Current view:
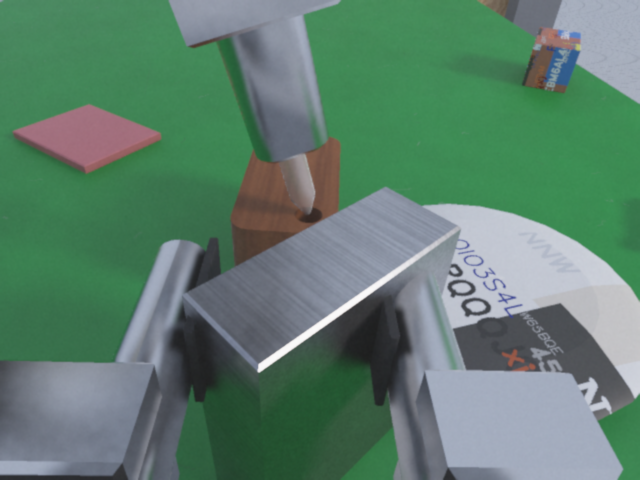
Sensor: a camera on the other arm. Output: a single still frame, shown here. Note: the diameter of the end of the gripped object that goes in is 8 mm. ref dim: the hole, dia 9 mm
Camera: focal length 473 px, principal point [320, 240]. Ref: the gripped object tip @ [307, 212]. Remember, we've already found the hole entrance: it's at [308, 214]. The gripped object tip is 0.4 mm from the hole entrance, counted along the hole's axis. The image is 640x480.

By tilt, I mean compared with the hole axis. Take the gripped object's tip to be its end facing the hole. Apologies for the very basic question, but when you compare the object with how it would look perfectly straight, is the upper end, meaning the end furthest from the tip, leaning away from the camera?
No
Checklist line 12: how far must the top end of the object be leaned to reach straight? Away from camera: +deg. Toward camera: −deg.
5°
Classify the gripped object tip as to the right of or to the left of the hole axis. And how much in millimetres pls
0 mm
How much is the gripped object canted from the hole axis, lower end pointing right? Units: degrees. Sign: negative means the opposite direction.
14
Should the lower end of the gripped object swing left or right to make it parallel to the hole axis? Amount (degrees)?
14° left
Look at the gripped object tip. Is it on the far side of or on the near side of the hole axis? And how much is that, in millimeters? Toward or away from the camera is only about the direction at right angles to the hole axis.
1 mm to the far side
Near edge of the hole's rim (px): [308, 223]
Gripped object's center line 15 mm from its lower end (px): [296, 175]
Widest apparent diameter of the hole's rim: 28 px
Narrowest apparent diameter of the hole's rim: 16 px
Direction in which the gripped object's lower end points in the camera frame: [0.20, 0.71, 0.68]
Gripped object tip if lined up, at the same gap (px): [308, 213]
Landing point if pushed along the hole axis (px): [307, 213]
